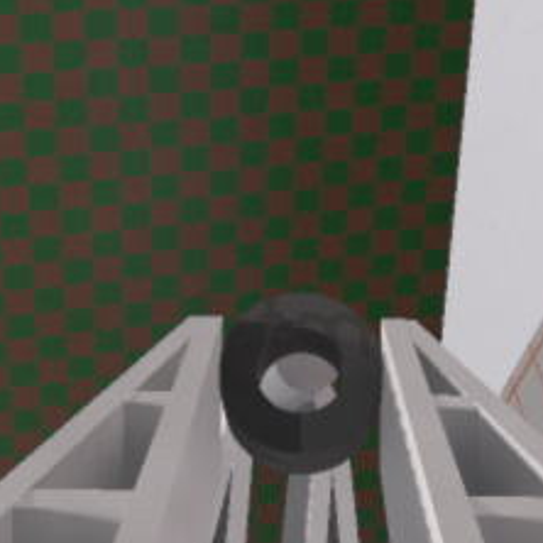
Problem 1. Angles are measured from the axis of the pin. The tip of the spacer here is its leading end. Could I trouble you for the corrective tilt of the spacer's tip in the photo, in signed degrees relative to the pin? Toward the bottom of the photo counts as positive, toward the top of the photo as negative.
-14°
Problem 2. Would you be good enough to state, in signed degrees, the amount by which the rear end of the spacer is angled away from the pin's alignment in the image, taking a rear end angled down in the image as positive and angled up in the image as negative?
-14°
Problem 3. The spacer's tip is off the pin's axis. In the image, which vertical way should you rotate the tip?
Up
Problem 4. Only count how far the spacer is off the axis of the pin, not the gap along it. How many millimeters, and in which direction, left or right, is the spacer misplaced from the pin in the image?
4 mm, left
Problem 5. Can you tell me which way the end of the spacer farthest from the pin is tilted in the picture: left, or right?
Left
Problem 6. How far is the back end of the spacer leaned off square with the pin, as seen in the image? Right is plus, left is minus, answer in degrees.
-11°
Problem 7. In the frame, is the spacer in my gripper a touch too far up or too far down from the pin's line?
down
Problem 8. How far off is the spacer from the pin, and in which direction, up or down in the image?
7 mm down
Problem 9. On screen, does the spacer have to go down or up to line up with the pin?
Up
